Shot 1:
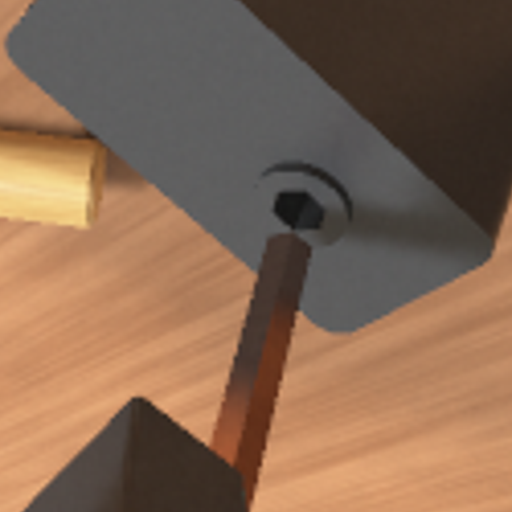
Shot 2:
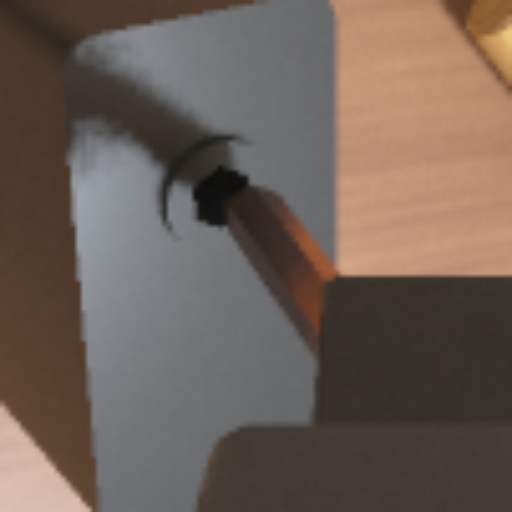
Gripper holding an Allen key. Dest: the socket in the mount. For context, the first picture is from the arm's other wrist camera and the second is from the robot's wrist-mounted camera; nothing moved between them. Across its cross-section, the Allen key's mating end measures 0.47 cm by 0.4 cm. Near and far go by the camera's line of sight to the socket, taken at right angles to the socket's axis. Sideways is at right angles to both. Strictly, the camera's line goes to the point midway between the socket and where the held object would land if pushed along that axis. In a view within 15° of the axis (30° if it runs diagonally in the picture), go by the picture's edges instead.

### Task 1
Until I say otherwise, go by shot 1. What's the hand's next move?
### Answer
Swing the Allen key's tail end 6° left and 11° farther from the camera, pivoting on its tip. Shift the Allen key 0.6 mm left. Then slide it straight in.

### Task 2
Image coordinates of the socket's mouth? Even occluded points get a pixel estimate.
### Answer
(298, 210)

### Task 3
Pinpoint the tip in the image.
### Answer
(287, 250)

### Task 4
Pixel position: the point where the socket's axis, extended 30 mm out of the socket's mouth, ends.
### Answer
(179, 465)

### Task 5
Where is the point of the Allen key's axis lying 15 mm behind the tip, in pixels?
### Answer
(259, 358)

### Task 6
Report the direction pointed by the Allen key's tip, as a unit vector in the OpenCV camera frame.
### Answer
[0.23, -0.65, 0.72]

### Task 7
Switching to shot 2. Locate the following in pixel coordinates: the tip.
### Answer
(251, 210)

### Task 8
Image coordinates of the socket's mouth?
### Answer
(221, 197)

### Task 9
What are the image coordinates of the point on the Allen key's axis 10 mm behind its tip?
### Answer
(293, 267)

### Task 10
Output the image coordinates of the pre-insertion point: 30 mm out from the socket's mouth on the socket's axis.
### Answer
(449, 369)

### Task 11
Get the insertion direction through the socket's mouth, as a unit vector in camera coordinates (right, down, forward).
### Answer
[-0.55, -0.38, 0.74]

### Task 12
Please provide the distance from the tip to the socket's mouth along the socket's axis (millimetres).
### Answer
4.5

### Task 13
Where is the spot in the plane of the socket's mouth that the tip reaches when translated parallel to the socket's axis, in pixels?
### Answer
(222, 188)

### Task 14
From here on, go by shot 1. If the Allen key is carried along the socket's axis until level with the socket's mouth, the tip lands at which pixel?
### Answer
(303, 216)
